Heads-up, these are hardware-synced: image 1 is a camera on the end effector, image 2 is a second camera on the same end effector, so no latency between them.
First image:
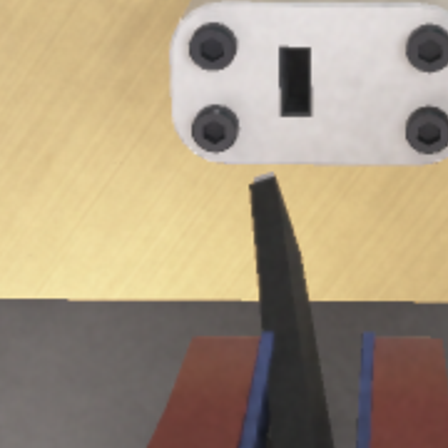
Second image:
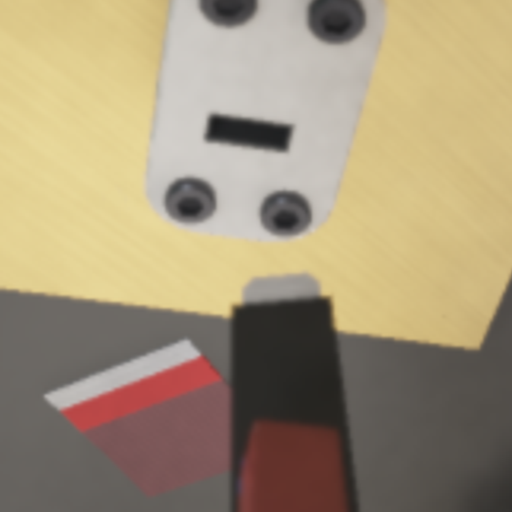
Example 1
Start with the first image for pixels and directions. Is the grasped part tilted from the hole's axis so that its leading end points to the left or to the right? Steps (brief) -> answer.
Leading end at [272, 194]
30 mm back along its center line: [296, 379]
If it were straight, that would be at [231, 382]
The difference has a component of 63.1 px to the right
At about 12.6 px/mm, that's 63.1 / 12.6 = 5.0 mm
Its tail end leans asin(5.0 / 30) = 10° that way, so its leading end points to the left
=> Left
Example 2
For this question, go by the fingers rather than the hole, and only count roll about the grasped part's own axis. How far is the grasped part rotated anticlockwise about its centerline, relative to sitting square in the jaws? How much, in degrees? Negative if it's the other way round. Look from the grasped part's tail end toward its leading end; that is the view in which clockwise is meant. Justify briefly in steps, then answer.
Across its leading end, its midline runs from [265, 197] to [278, 192]
Square in the fingers, that would run from [265, 195] to [279, 194]
So it's rolled about 16° anticlockwise
=> 16
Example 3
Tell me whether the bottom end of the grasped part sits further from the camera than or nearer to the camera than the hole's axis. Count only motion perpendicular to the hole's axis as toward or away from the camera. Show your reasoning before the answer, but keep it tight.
The first image: leading end at [272, 194], hole at [295, 82]
The second image: leading end at [280, 281], hole at [248, 133]
Let g be the gap along the axis, d the offset away from the first image's camera, and s the offset to the right in the first image
s ≈ 0.1 mm
In the first image it looks 11.7 mm out along the axis: 0.4 g + 0.91 d = 11.7
In the second image it looks 13.7 mm out along the axis: 0.6 g + 0.29 d - 0.75 s = 13.7
Solving: g = 21.3 mm, d = 3.5 mm
=> Further
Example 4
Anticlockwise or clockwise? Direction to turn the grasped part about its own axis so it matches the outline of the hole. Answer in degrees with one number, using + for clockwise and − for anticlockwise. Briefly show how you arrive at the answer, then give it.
Across its leading end, its midline runs from [265, 197] to [278, 192]
Matched to the hole, that would run from [265, 195] to [279, 194]
So it's rolled about 16° anticlockwise
=> 16
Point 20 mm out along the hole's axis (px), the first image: [278, 159]
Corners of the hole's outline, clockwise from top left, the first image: [282, 49], [307, 50], [308, 114], [283, 113]
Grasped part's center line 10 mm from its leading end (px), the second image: [284, 345]
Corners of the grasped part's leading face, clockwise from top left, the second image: [252, 277], [307, 272], [308, 284], [254, 289]
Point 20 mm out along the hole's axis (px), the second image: [246, 262]
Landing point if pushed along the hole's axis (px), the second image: [279, 142]
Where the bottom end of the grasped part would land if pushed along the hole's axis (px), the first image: [291, 108]
